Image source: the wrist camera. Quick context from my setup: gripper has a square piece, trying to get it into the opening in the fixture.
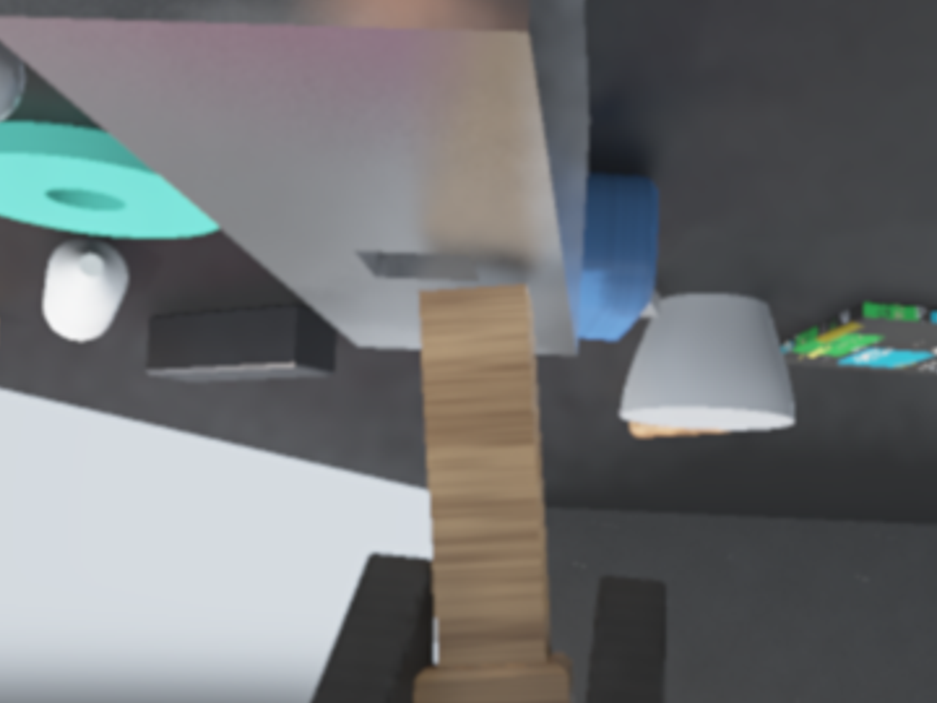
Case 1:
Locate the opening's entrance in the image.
x=419, y=266
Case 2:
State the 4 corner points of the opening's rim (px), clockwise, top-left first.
x=353, y=250, x=467, y=255, x=480, y=281, x=375, y=277
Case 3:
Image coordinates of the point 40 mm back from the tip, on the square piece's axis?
x=498, y=683
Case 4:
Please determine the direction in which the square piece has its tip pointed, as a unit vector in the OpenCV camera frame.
[-0.05, -1.00, 0.02]
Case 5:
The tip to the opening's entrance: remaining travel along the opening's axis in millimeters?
2 mm
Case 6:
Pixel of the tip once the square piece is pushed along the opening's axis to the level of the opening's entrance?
x=478, y=278
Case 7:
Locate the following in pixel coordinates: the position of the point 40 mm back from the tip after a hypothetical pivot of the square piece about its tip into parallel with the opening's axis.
x=457, y=683
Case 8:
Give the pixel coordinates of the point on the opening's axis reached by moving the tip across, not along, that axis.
x=418, y=288
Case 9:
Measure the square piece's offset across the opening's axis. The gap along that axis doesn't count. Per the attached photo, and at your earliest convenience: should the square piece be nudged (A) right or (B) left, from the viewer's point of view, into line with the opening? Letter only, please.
B
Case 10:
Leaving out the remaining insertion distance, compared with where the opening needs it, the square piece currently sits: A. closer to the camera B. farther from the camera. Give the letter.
B
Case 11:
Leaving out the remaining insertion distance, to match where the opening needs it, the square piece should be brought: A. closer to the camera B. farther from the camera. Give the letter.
A
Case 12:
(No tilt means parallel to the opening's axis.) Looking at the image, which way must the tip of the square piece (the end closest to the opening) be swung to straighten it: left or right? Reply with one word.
right
